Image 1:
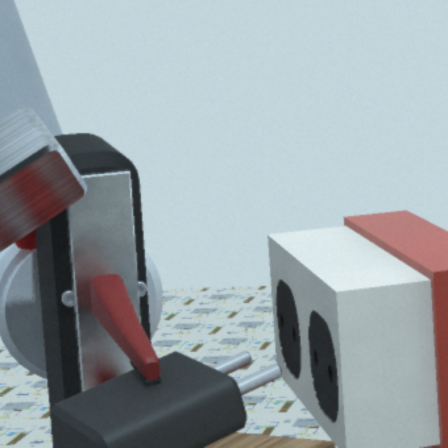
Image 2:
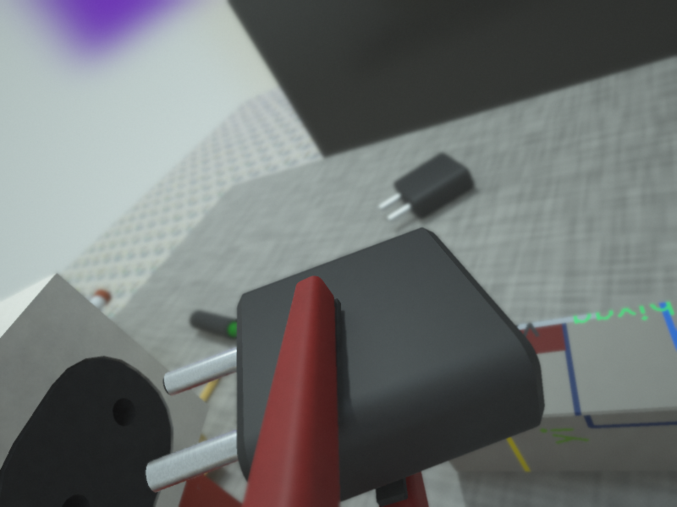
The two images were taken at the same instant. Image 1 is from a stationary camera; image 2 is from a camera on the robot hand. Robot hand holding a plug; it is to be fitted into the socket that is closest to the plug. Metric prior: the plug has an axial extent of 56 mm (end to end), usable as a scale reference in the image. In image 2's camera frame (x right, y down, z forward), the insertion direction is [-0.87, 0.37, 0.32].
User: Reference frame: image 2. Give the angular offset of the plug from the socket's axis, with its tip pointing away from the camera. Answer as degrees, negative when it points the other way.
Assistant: -20.0
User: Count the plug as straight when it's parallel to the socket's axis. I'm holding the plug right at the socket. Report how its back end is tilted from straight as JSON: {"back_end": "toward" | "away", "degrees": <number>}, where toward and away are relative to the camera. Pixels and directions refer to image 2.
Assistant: {"back_end": "away", "degrees": 20.0}
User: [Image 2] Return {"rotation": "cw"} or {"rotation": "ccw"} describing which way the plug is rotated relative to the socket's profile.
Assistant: {"rotation": "cw"}
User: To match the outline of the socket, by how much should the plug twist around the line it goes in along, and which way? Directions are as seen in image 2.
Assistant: Anticlockwise, 2.2°.
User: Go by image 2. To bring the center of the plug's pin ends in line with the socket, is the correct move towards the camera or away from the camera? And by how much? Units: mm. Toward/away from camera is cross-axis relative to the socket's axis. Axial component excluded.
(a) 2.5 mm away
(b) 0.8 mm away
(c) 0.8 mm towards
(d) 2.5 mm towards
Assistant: a
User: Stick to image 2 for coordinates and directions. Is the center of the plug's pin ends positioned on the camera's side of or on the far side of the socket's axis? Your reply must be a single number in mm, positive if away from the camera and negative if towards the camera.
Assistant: -2.5
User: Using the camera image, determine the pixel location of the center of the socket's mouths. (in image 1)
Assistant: (323, 365)
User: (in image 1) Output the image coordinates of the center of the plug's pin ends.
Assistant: (263, 362)
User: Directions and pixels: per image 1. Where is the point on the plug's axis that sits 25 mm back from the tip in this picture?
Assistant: (185, 399)
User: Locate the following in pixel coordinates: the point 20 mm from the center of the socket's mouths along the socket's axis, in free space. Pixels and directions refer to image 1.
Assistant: (254, 375)
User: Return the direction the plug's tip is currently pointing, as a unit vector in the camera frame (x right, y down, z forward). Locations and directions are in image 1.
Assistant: [0.78, -0.32, 0.54]
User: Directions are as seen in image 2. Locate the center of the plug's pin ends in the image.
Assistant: (159, 426)
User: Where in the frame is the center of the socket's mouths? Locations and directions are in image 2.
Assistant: (102, 457)
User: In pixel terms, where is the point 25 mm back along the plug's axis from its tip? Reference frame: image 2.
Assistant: (302, 372)
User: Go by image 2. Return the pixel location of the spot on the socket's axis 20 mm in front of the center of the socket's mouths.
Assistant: (186, 431)
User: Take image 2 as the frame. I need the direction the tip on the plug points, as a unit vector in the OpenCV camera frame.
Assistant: [-0.94, 0.35, -0.02]
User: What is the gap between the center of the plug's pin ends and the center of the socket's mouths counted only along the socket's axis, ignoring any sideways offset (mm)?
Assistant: 17.0
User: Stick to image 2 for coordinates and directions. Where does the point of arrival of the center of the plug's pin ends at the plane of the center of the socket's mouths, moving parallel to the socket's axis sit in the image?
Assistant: (88, 449)
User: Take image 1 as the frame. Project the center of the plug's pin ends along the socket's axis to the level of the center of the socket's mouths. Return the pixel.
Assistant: (322, 354)
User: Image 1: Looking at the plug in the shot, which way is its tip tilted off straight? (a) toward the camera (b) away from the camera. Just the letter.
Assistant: b
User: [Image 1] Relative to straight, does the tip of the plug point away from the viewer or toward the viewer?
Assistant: away
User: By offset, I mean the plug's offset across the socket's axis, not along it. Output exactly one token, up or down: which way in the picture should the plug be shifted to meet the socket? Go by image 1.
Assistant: down
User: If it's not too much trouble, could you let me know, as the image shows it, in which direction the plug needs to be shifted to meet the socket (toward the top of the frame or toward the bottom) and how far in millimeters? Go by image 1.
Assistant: Toward the bottom of the frame, 3.2 mm
